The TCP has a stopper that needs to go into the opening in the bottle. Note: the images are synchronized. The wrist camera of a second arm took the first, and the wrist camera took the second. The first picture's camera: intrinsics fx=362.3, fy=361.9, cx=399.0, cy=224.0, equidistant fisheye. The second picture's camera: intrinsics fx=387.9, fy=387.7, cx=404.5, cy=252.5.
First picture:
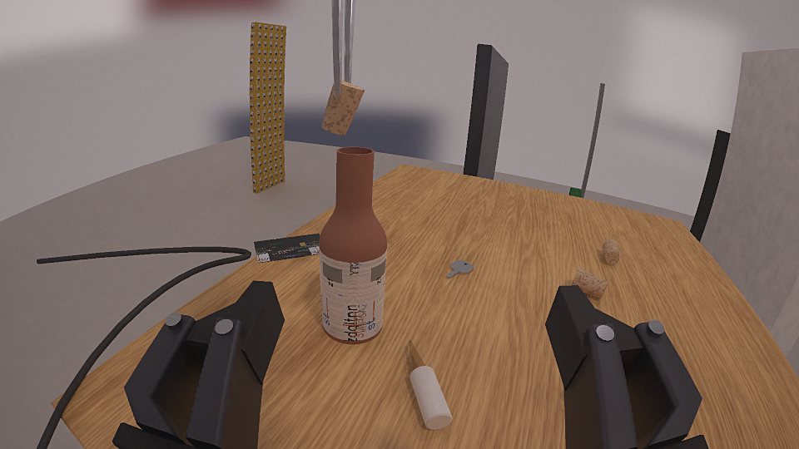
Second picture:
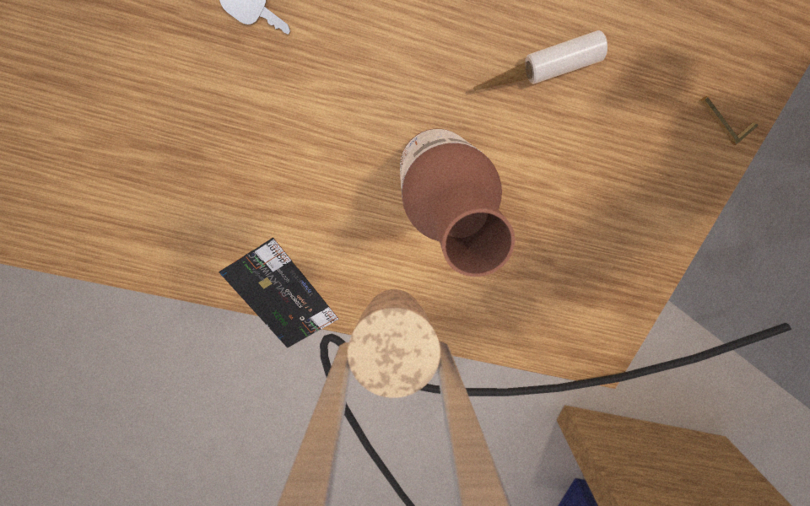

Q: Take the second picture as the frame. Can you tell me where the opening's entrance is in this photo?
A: (478, 244)

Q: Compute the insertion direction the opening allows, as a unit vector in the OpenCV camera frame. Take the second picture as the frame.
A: [-0.03, -0.39, 0.92]

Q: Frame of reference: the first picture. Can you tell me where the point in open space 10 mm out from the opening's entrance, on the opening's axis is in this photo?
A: (356, 136)

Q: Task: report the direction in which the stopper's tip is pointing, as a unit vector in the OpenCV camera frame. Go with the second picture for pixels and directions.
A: [-0.03, -0.09, 1.00]

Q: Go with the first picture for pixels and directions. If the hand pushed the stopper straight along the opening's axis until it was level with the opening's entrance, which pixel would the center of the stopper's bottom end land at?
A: (333, 140)

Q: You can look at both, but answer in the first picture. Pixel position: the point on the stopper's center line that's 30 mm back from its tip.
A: (346, 94)

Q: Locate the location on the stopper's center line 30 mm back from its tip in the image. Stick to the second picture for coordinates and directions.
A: (394, 343)

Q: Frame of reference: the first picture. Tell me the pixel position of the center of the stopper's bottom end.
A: (333, 130)

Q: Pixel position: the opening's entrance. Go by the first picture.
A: (355, 150)

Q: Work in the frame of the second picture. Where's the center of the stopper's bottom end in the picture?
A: (394, 316)

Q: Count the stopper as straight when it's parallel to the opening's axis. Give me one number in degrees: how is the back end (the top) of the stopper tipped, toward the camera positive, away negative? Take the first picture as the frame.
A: +4°

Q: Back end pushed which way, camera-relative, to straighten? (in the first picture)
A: Away from the camera.

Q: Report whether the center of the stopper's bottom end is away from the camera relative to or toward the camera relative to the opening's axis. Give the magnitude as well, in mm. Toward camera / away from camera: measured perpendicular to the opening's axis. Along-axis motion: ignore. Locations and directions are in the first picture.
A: away, 35.2 mm

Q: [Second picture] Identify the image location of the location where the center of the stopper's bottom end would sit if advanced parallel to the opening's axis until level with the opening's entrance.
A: (394, 304)

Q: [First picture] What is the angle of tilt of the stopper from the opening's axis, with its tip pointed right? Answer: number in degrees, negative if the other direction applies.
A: -17

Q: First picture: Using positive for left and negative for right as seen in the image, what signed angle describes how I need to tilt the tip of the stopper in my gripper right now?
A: -17°

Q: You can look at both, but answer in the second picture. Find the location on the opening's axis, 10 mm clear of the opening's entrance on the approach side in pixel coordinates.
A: (484, 255)

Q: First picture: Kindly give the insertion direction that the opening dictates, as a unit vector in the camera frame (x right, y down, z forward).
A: [-0.07, 0.91, 0.40]

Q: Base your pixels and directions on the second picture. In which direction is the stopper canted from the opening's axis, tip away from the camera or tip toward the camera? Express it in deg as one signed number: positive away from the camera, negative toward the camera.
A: 17
